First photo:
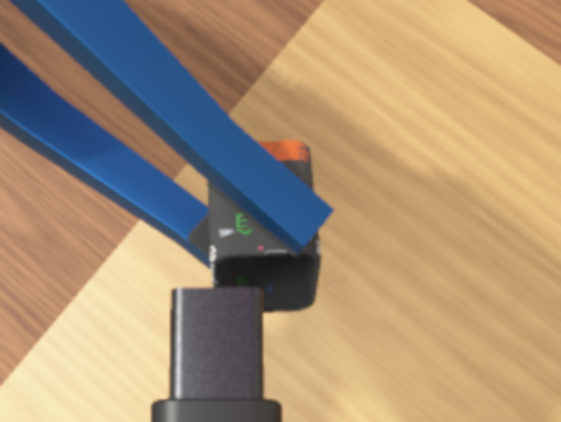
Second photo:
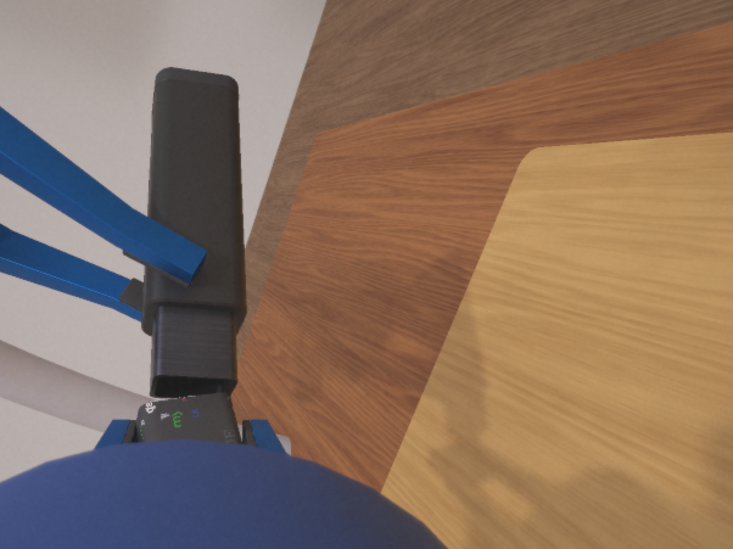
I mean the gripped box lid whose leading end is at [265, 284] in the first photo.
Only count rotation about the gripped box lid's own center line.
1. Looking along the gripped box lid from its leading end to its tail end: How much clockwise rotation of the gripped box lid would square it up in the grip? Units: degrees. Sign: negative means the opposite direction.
10

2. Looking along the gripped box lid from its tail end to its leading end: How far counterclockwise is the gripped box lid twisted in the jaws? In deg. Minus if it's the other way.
-10

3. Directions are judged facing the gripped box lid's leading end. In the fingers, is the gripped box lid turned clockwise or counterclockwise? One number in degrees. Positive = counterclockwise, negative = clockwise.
10

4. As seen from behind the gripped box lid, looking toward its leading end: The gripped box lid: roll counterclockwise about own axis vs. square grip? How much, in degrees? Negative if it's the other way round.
-10

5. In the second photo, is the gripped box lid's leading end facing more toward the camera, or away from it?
Away
